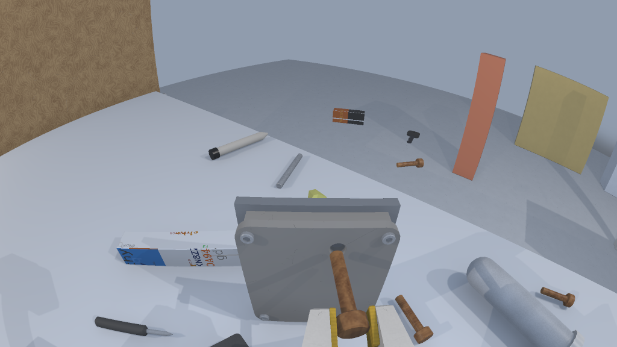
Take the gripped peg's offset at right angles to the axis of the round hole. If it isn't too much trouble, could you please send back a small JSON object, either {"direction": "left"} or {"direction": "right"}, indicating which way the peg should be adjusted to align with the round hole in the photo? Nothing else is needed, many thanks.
{"direction": "right"}
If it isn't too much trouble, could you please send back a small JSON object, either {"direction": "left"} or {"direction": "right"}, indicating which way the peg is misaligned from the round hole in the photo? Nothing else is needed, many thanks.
{"direction": "left"}
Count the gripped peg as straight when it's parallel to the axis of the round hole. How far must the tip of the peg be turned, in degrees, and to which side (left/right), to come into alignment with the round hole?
6 degrees, right
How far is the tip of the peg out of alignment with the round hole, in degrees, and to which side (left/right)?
6 degrees, left
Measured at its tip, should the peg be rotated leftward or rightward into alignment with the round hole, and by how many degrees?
Rightward, 6°
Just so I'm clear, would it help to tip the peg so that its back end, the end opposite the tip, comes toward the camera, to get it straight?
Yes
